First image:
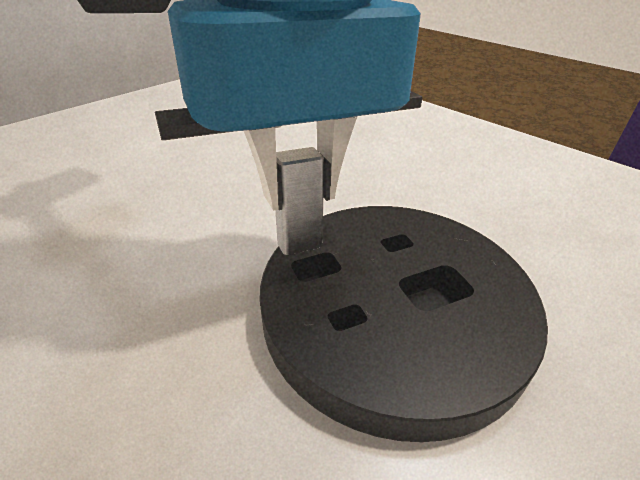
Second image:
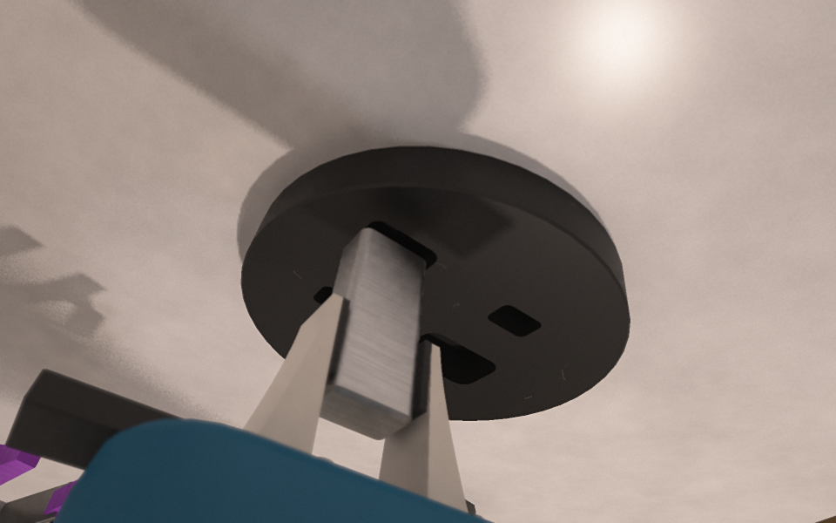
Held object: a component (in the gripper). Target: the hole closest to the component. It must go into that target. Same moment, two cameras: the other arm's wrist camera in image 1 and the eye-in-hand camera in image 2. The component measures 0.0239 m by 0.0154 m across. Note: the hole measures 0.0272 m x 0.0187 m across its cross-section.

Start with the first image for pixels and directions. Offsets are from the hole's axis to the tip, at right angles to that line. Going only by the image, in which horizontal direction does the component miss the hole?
Leftward

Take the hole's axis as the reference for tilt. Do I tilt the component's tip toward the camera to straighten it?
No.

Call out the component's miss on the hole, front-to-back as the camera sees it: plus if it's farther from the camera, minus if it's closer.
+5.1 mm
